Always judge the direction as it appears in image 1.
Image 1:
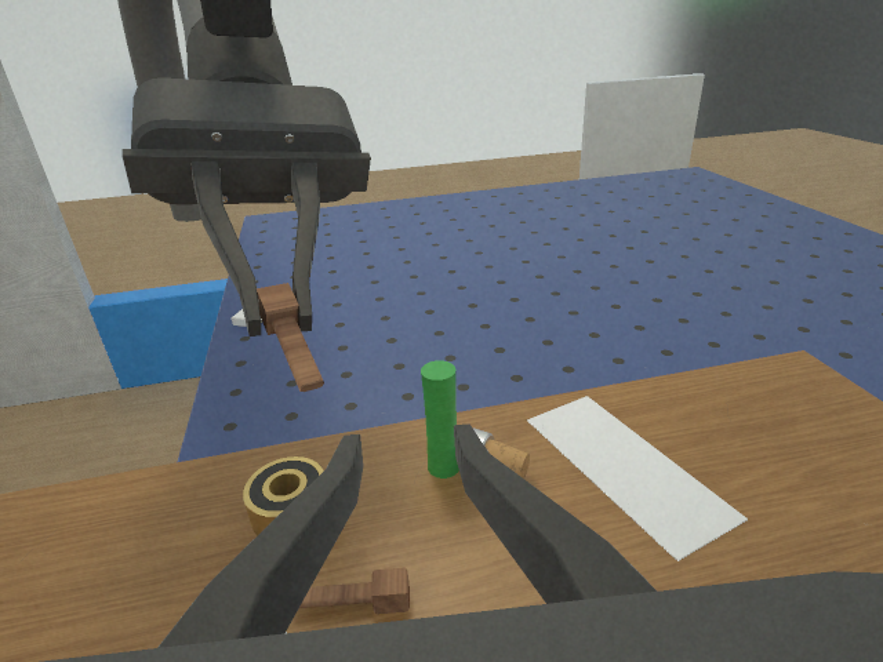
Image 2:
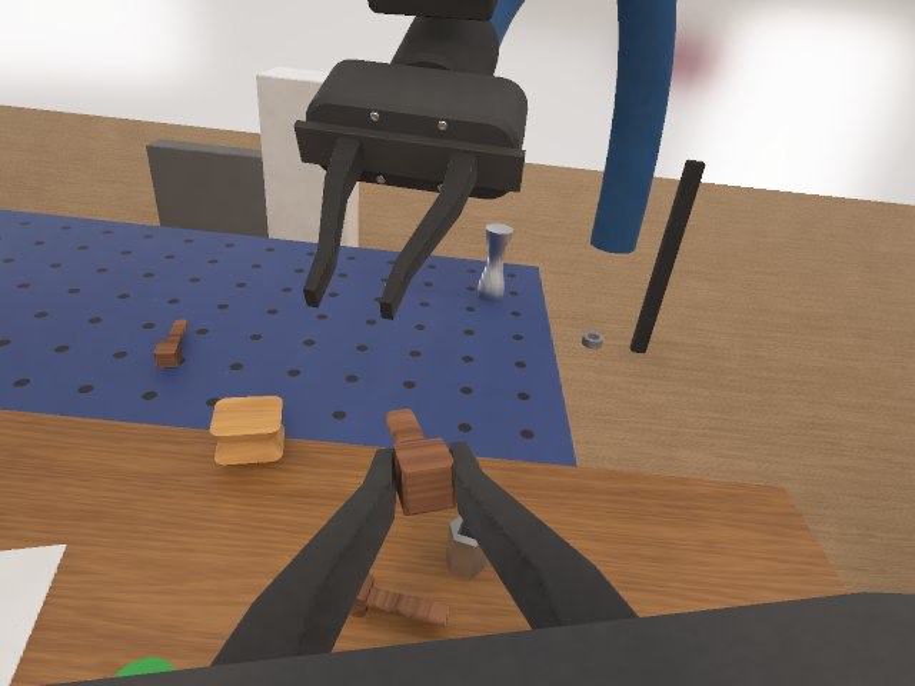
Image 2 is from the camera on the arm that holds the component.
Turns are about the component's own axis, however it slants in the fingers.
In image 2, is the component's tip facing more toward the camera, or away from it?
Away
